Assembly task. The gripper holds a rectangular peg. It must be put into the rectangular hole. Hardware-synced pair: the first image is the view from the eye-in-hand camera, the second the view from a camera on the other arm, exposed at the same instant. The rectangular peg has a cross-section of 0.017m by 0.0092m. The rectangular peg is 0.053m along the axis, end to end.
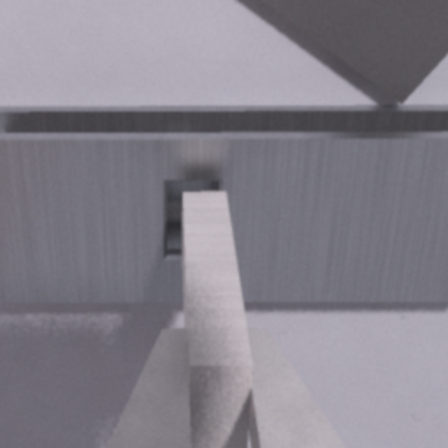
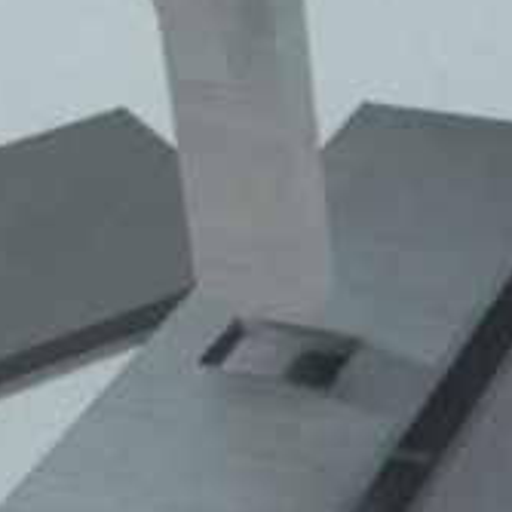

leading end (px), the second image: (267, 299)
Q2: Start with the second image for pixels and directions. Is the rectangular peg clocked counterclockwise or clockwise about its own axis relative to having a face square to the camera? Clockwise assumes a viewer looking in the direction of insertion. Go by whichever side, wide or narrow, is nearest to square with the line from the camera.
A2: clockwise
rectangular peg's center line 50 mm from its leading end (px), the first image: (218, 395)
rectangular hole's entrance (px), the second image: (282, 350)
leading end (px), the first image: (203, 226)
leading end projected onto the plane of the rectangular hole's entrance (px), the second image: (272, 339)
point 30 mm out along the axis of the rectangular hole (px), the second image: (260, 168)
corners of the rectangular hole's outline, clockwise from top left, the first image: (166, 183), (219, 182), (217, 256), (167, 257)
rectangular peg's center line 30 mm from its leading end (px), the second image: (244, 114)
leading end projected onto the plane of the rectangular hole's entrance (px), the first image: (202, 210)
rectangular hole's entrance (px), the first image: (192, 220)
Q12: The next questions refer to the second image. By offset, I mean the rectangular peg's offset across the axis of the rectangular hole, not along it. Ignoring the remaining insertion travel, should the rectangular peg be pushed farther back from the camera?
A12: No.
